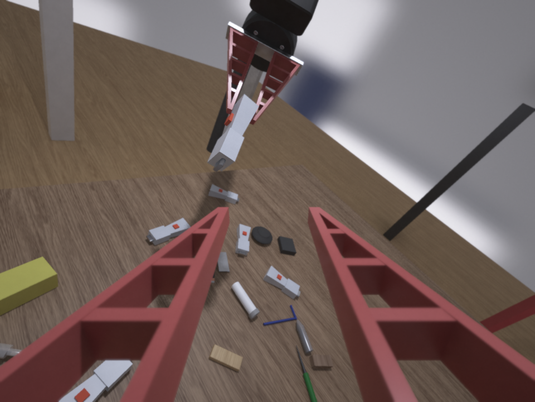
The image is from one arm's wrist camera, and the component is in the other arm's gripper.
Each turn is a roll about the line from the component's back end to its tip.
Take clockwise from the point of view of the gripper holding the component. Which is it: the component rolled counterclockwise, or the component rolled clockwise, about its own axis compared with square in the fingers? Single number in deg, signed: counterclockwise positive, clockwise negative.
+17
